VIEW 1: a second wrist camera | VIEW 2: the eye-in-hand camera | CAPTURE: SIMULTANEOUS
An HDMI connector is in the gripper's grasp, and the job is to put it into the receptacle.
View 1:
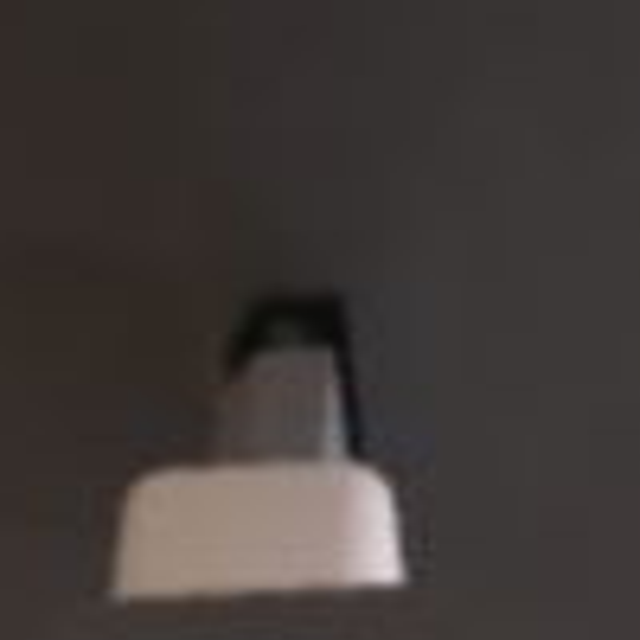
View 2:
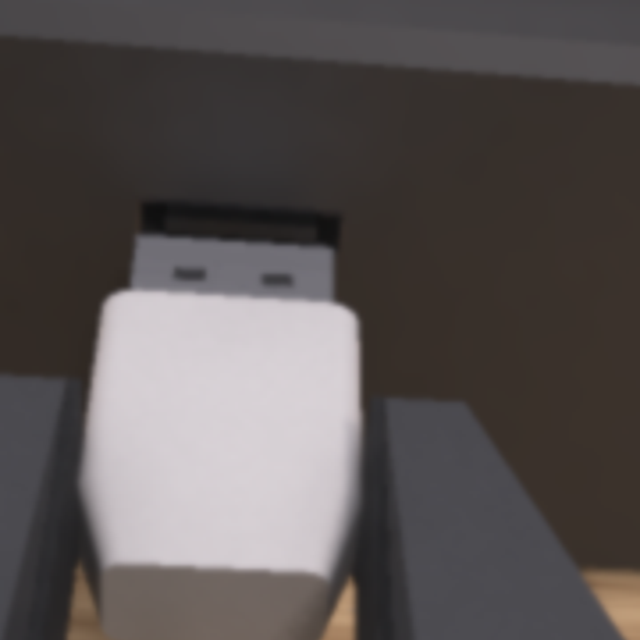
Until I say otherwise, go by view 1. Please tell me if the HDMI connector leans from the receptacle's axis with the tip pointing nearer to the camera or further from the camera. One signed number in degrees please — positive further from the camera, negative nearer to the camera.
0
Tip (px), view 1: (295, 491)
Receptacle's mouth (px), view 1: (300, 448)
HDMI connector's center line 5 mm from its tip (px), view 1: (288, 570)
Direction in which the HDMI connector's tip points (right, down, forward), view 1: [-0.03, -0.68, 0.73]
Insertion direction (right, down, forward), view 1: [-0.03, -0.68, 0.73]
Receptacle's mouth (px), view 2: (240, 236)
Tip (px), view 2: (234, 264)
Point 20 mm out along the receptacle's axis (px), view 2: (230, 423)
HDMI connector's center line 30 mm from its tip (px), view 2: (216, 577)
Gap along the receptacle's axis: 3 mm
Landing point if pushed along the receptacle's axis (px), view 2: (236, 236)
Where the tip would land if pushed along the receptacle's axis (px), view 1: (299, 441)
